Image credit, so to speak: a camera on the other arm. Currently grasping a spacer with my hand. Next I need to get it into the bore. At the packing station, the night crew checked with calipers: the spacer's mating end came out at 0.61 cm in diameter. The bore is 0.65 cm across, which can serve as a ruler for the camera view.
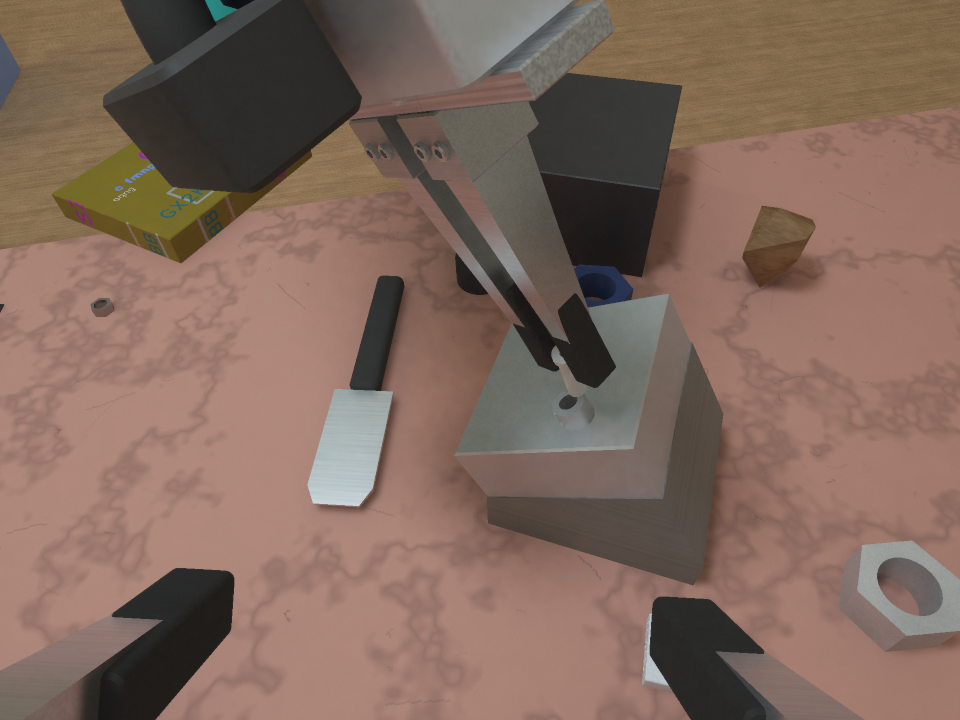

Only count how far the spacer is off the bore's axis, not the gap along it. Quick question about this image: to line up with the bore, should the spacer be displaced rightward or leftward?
It should be displaced leftward.

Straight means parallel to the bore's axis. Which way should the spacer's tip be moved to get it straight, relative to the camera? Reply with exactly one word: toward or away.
toward

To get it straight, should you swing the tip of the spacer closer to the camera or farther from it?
closer

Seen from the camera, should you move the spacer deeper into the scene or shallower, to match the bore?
Shallower

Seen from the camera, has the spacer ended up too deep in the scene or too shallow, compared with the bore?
Too deep

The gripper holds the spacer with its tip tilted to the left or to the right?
The tip is tilted to the left.
